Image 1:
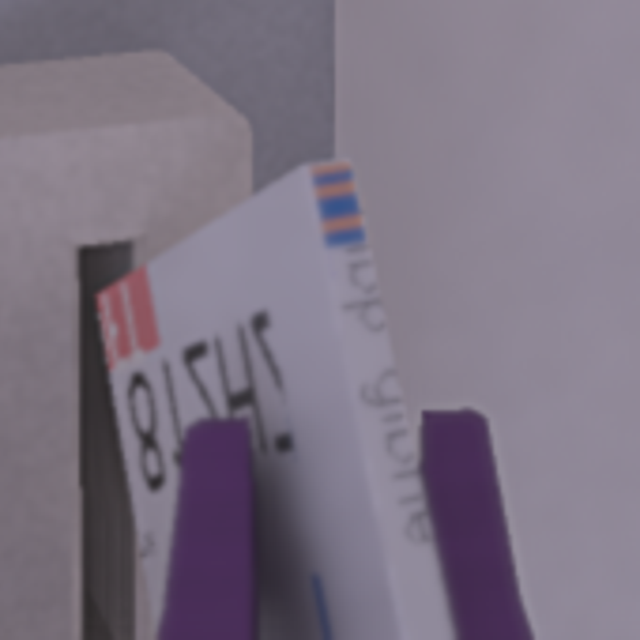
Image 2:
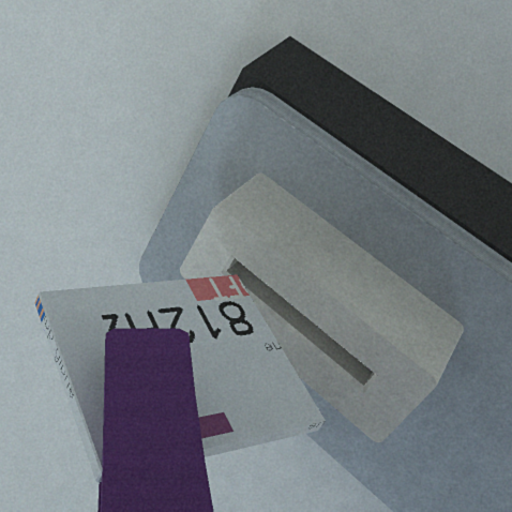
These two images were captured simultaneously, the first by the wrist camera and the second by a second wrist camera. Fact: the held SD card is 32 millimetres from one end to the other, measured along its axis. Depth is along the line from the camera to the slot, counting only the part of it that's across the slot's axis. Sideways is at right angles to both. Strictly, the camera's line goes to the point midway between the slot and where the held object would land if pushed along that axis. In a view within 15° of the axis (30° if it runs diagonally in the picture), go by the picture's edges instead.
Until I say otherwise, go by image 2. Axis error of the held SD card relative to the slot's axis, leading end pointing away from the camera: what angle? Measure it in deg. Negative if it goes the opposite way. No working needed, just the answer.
0
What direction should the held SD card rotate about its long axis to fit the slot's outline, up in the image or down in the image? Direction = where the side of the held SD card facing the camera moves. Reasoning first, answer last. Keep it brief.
Across its leading end, its midline runs from [235, 279] to [323, 425]
Matched to the slot, that would run from [236, 277] to [321, 427]
So it's rolled about 2° up in the image
So: down
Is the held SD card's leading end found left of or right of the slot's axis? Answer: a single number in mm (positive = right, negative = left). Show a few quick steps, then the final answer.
Leading end at [275, 346], slot at [295, 321]
Gap along the axis ≈ 7.1 mm
Pushed straight in, it lands at [297, 320]
Its miss has a component of 0.7 px right
Scale that way ≈ 7.26 px/mm
Offset = 0.7 / 7.26 = 0.1 mm
So: 0.1
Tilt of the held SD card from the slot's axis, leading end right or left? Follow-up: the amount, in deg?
right, 29°
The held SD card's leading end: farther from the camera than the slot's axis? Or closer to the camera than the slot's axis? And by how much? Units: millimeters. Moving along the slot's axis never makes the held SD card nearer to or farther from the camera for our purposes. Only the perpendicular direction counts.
closer, 0.5 mm
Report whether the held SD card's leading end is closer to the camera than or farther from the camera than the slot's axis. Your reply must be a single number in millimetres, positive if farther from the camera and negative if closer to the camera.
-0.5
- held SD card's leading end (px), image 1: [156, 530]
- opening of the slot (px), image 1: [110, 470]
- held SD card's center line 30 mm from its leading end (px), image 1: [375, 476]
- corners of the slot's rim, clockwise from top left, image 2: [232, 259], [373, 375], [362, 388], [224, 272]
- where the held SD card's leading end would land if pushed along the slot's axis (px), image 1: [118, 470]
